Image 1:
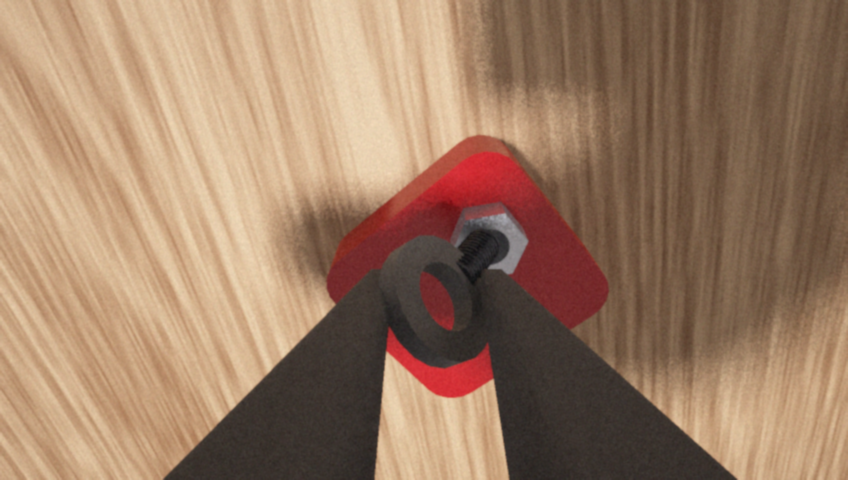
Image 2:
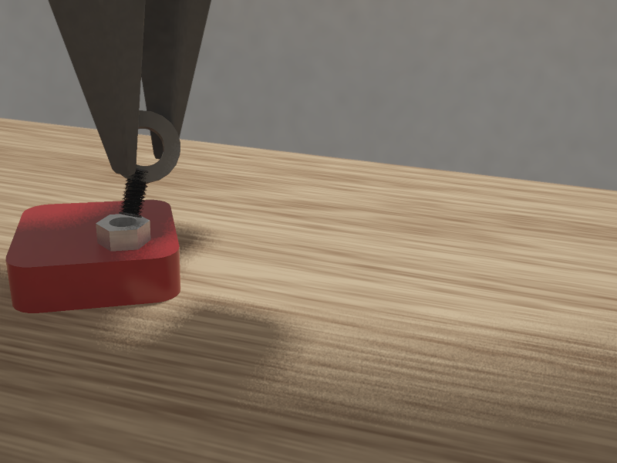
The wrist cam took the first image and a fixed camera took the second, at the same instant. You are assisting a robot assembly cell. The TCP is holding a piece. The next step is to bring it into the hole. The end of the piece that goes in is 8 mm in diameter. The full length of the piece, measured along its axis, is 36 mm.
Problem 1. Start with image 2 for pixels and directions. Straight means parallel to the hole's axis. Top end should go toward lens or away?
toward

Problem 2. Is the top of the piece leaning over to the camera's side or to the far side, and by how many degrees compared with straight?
To the far side, 23 degrees.

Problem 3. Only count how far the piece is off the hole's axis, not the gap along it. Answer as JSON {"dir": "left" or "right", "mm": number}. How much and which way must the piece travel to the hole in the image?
{"dir": "left", "mm": 2.5}

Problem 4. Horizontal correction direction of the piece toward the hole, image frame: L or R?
L

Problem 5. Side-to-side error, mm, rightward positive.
2.5 mm

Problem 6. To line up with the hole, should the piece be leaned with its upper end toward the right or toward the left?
Its upper end should be leaned toward the left.
